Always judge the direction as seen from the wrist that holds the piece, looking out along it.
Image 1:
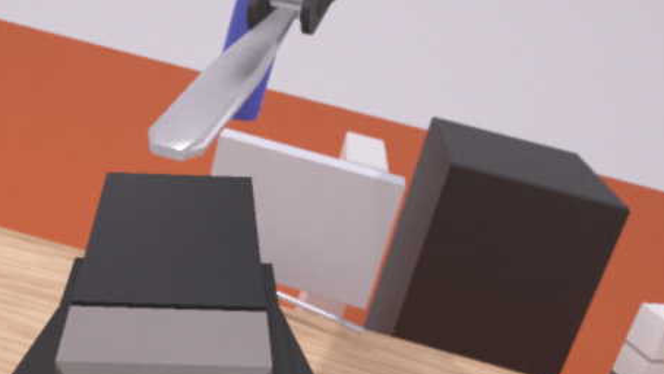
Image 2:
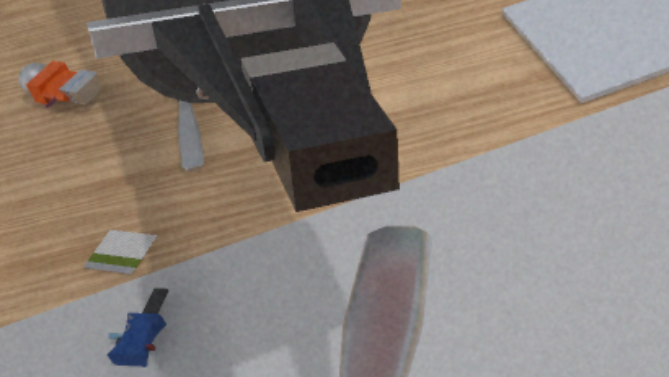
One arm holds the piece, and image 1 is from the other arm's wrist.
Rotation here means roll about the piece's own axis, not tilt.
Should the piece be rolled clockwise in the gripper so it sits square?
yes
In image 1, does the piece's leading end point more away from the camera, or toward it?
toward
